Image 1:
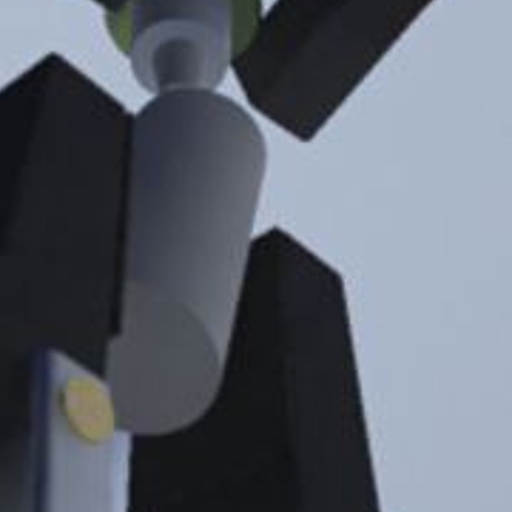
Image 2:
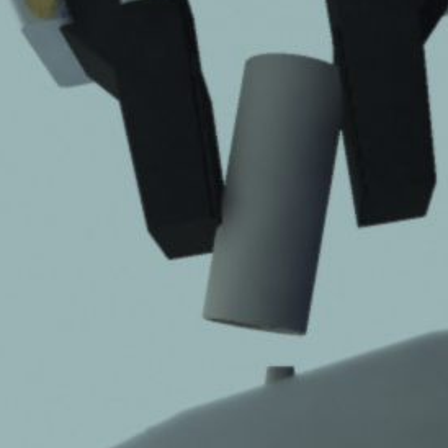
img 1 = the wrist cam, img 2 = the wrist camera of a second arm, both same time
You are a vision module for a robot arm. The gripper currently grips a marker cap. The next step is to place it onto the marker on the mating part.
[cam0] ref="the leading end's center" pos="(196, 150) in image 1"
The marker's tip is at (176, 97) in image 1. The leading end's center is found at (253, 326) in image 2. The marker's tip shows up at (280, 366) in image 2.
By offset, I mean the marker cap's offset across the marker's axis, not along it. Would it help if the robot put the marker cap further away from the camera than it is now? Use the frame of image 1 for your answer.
No
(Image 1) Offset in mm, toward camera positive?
-2.9 mm
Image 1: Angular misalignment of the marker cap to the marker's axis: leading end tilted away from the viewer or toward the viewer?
away
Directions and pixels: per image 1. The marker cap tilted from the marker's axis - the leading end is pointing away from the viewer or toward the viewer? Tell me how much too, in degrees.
away, 7°
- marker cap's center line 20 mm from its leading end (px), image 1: (164, 246)
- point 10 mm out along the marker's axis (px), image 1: (173, 149)
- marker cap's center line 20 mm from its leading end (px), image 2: (276, 191)
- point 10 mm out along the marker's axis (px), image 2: (278, 297)
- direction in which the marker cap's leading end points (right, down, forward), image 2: [-0.17, 0.99, -0.02]
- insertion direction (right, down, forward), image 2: [0.02, 1.00, -0.03]
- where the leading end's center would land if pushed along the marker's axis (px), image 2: (254, 367)
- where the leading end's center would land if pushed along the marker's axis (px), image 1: (197, 120)
